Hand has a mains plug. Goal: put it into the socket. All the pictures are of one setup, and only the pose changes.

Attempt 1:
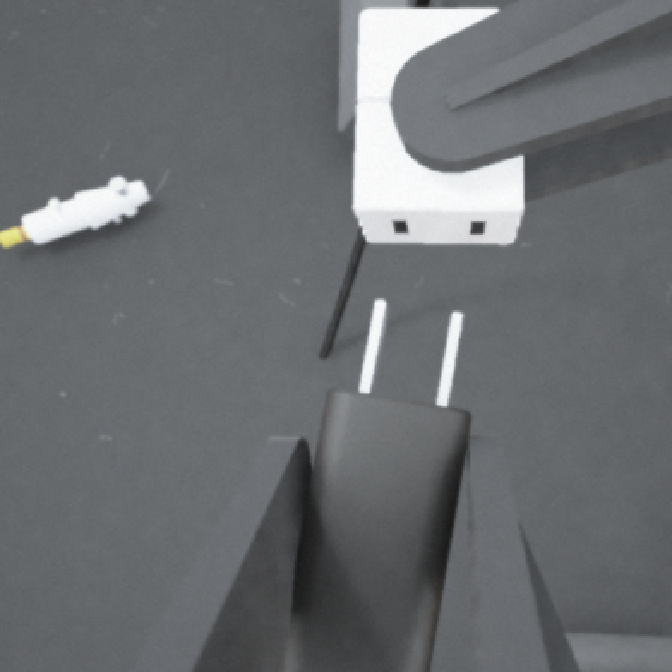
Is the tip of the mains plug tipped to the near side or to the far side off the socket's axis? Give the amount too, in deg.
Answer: near side, 1°
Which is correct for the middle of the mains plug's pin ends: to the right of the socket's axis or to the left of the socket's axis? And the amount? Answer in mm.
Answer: left, 2.9 mm
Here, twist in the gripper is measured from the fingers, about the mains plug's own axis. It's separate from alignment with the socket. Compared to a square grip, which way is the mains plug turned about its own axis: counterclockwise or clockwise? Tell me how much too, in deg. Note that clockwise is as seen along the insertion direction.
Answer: 0°
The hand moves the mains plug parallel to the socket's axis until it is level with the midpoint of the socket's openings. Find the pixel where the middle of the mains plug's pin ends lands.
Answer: (421, 235)
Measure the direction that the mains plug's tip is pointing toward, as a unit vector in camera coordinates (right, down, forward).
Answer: [0.17, -0.98, 0.11]

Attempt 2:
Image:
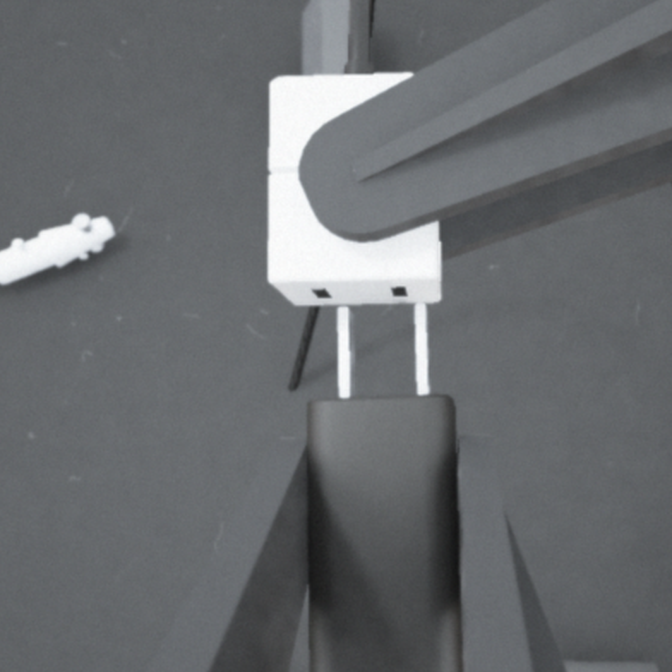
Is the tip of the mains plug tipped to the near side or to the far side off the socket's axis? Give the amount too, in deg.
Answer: far side, 1°
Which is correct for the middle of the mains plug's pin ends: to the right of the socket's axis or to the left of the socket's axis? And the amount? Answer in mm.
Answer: right, 3.8 mm
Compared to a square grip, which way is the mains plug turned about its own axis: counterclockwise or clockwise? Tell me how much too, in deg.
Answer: counterclockwise, 2°
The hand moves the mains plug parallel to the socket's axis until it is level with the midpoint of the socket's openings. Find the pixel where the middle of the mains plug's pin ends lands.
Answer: (383, 297)
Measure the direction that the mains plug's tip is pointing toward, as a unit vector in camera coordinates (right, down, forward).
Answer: [-0.03, -0.99, 0.13]

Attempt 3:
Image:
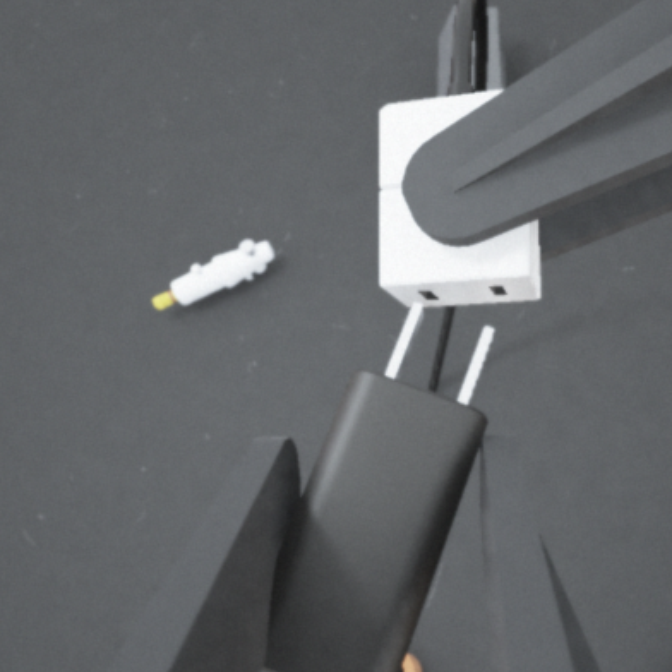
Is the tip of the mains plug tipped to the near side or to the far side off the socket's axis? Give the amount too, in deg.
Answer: far side, 8°
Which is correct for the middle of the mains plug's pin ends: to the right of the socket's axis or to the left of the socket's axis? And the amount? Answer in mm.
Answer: left, 1.7 mm
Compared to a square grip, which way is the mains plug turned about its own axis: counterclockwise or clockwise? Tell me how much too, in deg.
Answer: clockwise, 1°
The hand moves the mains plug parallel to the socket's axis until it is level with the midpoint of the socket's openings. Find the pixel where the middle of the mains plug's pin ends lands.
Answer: (453, 288)
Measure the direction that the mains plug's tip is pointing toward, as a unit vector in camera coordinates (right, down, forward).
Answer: [0.34, -0.91, 0.24]
